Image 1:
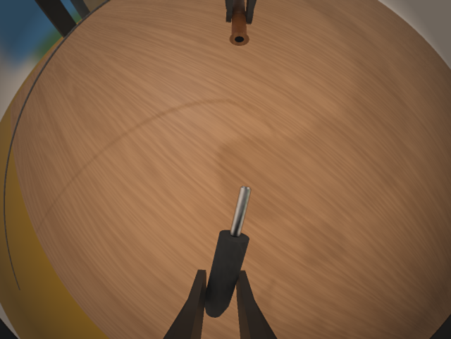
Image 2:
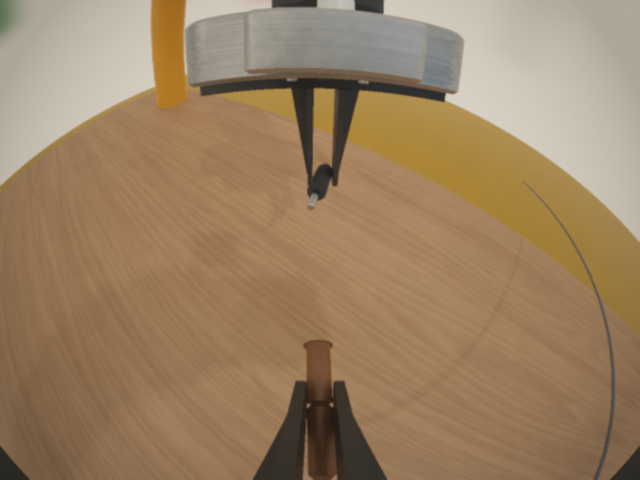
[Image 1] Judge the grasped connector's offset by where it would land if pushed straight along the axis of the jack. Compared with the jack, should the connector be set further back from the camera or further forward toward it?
Further back
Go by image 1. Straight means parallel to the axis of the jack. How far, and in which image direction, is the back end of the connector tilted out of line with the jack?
11° to the left
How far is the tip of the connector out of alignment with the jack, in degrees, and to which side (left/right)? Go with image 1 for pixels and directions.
11 degrees, right
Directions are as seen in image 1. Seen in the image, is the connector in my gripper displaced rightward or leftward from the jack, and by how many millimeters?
Rightward, 2.5 mm
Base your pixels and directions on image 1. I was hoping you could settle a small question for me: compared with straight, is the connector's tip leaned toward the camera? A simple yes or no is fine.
Yes
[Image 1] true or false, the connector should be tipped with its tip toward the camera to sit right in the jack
false
